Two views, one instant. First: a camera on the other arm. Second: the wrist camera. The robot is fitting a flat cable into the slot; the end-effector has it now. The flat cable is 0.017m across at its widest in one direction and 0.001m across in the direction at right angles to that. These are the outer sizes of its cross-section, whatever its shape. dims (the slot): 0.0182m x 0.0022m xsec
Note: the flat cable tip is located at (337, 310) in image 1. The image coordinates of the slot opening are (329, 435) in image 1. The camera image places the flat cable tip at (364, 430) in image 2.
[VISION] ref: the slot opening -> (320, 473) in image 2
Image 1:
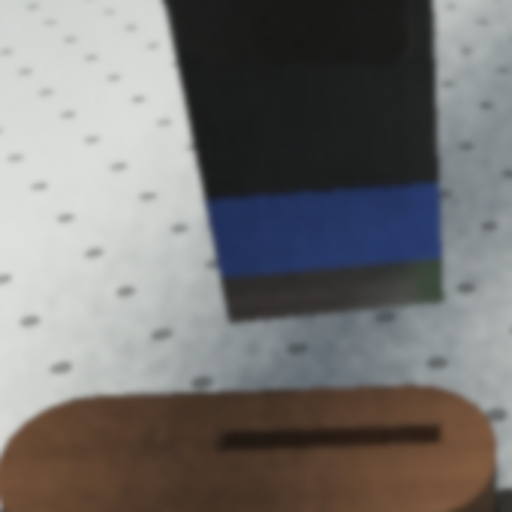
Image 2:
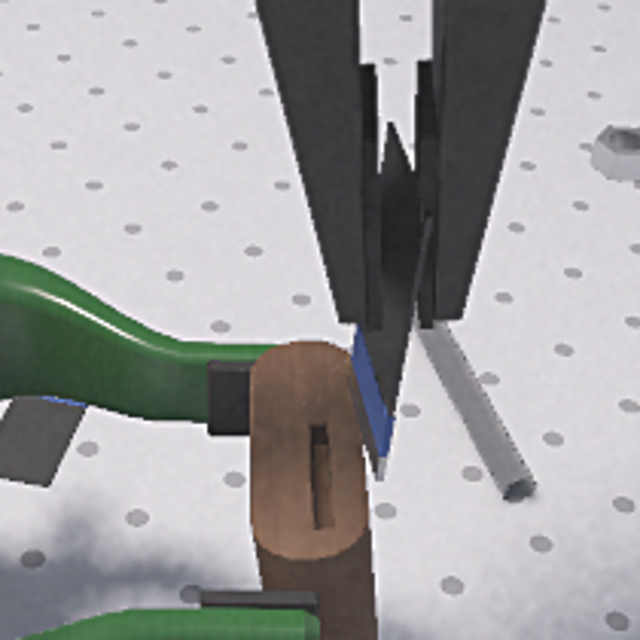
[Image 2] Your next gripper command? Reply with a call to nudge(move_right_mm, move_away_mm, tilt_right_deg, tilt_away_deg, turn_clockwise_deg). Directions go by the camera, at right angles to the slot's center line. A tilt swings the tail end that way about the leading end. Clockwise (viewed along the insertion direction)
nudge(-5.9, 1.4, -10, 0, 8)
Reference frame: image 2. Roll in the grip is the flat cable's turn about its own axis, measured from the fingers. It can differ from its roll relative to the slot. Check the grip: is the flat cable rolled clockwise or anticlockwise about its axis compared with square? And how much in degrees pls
anticlockwise, 11.0 degrees
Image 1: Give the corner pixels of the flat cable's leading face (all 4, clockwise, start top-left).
(228, 317), (441, 296), (443, 302), (228, 324)
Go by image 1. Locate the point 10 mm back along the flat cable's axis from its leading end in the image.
(323, 189)
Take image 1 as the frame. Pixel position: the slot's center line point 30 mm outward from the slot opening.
(271, 90)
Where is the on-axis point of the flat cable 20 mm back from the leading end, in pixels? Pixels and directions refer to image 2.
(387, 296)
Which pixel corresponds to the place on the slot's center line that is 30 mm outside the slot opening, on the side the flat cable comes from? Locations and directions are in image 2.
(299, 280)
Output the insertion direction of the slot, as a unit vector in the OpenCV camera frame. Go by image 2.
[0.10, 0.66, 0.74]
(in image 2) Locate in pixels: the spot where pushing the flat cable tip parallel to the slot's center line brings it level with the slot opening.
(367, 477)
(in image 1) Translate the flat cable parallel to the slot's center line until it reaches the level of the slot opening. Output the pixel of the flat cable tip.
(347, 383)
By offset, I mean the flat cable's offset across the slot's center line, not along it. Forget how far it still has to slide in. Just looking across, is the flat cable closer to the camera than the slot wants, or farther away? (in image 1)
farther away
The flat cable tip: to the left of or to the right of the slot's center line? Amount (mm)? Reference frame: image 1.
right, 2.1 mm
